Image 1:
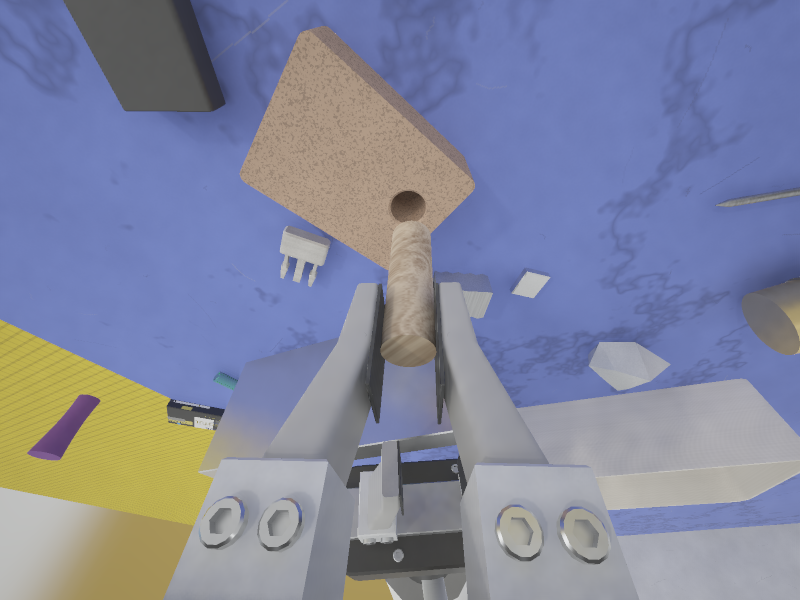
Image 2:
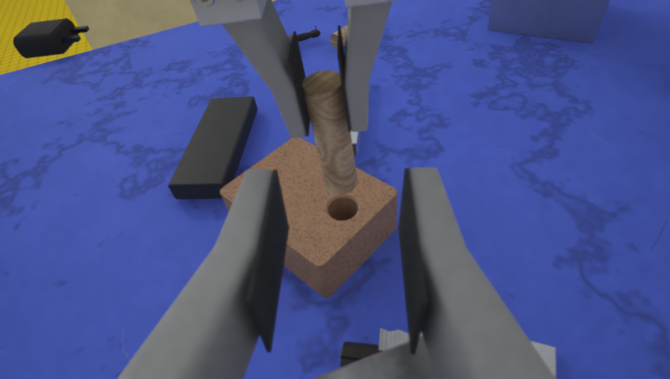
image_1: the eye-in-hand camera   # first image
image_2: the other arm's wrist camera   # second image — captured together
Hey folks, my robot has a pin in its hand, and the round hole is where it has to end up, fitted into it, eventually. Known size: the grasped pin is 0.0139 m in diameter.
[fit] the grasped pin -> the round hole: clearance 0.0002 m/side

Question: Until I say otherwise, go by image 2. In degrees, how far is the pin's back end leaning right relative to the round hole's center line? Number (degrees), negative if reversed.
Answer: -2.1
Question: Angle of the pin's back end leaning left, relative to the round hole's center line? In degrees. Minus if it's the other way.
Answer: 2.1
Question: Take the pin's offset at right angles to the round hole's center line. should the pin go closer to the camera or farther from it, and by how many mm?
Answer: farther from the camera, 2 mm
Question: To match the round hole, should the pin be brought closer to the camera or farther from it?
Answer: Farther
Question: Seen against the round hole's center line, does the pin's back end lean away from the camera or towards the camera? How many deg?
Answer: Towards, 1.2°
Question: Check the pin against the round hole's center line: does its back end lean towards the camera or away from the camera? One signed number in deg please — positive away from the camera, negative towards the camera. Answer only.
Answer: -1.2
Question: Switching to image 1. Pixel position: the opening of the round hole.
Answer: (408, 209)
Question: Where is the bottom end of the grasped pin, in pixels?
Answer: (411, 237)
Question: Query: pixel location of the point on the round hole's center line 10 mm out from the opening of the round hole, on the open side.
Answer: (408, 221)
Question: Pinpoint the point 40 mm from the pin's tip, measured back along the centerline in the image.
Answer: (409, 322)
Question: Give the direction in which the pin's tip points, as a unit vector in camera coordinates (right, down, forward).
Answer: [0.03, -0.71, 0.70]
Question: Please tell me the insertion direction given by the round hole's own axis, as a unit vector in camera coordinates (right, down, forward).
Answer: [0.00, -0.70, 0.72]
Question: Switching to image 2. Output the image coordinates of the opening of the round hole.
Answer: (342, 207)
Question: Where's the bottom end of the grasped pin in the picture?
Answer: (341, 182)
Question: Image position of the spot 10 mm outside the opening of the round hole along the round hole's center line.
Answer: (340, 192)
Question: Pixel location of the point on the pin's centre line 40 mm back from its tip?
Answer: (326, 105)
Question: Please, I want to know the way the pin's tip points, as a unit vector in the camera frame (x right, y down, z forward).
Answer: [0.14, 0.67, 0.73]
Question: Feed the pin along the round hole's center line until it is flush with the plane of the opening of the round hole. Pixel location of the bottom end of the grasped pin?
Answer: (344, 210)
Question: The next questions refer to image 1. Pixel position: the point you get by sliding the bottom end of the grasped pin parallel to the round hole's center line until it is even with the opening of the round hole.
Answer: (410, 213)
